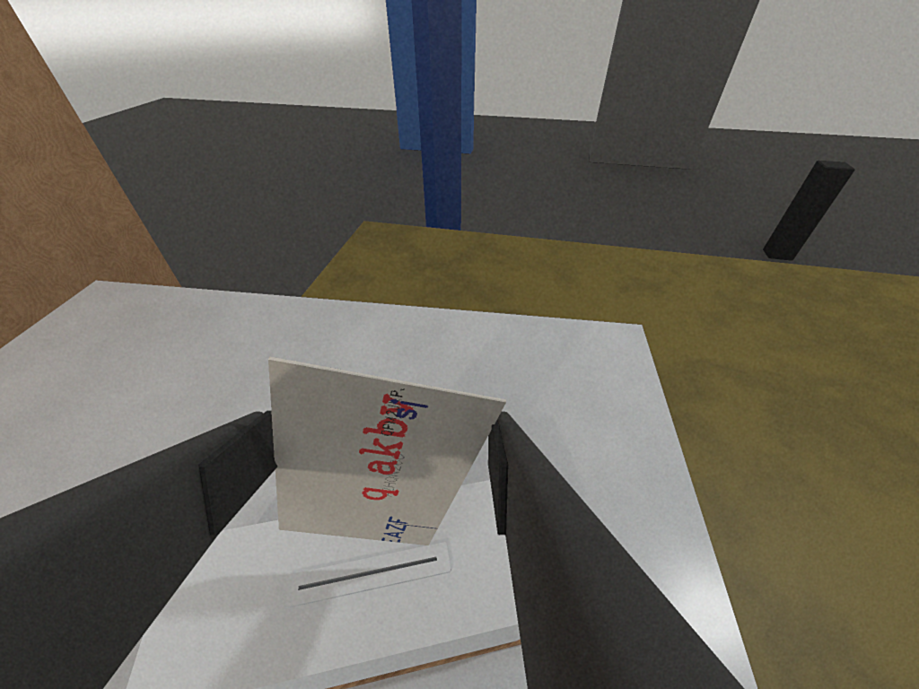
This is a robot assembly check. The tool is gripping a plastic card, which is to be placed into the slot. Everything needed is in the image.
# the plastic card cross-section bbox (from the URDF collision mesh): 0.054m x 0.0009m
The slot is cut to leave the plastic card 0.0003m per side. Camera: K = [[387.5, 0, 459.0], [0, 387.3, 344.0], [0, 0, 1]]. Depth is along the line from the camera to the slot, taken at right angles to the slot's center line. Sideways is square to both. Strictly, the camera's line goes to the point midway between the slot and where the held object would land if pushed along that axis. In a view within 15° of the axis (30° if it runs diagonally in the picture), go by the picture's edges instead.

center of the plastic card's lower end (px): [356, 536]
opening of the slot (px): [369, 572]
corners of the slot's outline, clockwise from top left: [300, 585], [434, 556], [435, 560], [300, 589]
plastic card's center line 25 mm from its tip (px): [364, 505]
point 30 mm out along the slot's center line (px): [355, 546]
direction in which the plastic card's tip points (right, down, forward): [-0.27, 0.73, 0.63]
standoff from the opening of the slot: 0.024 m
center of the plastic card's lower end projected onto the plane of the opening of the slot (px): [367, 558]
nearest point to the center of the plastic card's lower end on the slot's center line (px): [358, 552]
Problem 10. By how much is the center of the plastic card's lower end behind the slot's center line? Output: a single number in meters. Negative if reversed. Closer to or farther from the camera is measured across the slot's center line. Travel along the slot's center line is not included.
0.005
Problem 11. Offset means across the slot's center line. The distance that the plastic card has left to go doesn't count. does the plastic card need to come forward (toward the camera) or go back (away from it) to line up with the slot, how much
forward, 5 mm
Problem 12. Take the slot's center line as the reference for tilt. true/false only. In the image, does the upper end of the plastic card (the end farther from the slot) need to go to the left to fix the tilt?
true
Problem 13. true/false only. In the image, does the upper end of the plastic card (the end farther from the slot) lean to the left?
false
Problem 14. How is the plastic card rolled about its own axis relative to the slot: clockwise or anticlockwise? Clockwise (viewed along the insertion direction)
clockwise
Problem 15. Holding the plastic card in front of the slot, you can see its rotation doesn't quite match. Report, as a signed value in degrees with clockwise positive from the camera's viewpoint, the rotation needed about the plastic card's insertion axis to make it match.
-11 degrees
